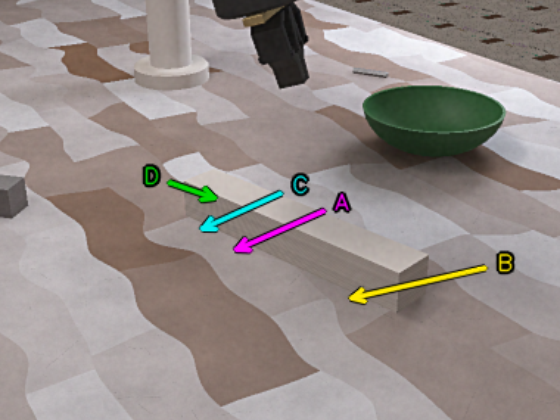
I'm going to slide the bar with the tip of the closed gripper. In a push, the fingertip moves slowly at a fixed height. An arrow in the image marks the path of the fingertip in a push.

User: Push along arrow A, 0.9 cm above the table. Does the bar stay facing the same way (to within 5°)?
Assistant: No.
